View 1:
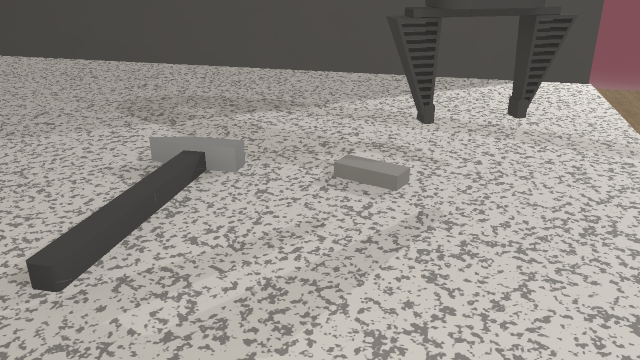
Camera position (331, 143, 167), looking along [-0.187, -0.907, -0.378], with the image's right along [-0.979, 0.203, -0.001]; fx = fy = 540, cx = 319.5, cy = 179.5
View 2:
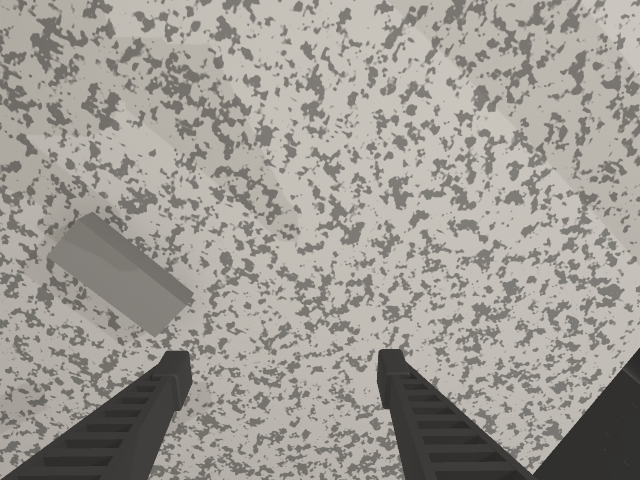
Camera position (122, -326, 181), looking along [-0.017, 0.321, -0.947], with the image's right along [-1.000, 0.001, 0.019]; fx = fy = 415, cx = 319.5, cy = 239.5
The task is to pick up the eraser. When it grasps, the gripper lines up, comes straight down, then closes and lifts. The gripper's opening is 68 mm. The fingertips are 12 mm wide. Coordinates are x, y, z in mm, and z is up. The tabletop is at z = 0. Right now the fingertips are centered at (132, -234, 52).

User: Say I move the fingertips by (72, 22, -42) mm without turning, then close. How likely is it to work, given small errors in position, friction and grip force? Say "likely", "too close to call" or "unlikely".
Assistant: unlikely

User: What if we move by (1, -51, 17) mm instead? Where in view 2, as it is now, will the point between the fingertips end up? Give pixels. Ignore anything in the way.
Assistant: (272, 251)

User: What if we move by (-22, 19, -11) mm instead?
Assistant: (341, 388)

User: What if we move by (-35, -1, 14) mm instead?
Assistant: (386, 388)

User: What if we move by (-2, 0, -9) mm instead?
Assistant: (290, 353)
